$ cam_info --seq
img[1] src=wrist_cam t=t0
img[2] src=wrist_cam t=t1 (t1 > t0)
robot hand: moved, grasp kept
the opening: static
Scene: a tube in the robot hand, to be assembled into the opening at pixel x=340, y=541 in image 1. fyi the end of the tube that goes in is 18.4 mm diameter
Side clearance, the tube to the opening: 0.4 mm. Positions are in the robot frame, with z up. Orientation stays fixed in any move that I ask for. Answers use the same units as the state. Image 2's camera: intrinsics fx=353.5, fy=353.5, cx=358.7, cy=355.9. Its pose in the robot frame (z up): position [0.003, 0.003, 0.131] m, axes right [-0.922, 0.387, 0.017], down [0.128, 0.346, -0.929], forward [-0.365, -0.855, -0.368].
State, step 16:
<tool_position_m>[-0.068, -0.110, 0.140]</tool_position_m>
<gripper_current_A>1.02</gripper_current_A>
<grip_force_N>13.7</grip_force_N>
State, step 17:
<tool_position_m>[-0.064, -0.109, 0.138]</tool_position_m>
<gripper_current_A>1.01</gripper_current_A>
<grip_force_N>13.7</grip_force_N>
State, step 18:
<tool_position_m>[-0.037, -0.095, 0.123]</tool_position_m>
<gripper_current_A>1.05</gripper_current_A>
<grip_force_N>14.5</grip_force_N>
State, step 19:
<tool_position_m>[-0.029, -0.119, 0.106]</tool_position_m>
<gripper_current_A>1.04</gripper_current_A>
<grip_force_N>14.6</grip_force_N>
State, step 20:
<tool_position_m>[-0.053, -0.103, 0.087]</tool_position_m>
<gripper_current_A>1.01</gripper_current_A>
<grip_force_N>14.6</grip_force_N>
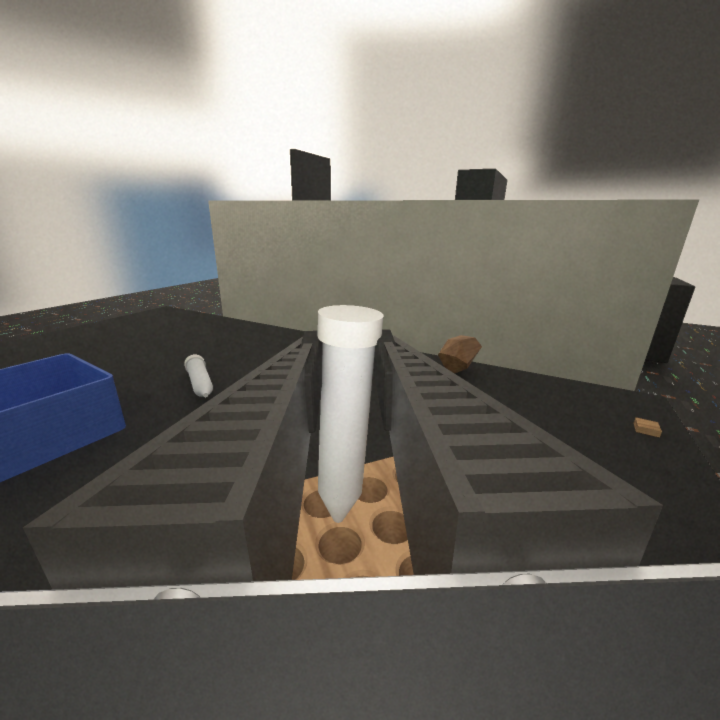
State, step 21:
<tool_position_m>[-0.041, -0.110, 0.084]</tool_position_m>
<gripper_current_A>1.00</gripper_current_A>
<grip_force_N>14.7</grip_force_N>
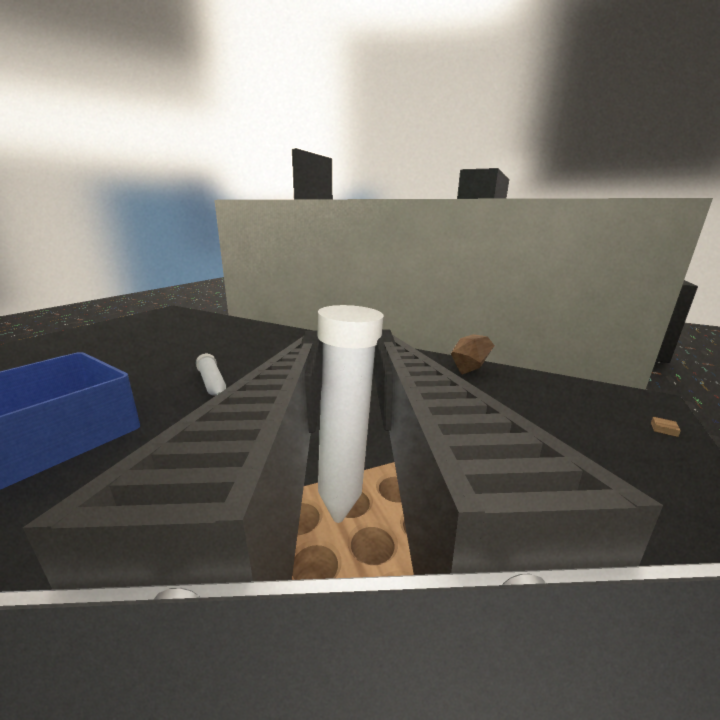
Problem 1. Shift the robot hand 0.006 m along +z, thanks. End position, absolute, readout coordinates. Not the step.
[-0.041, -0.110, 0.090]
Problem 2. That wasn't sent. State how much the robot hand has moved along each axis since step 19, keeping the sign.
[-0.012, 0.009, -0.022]
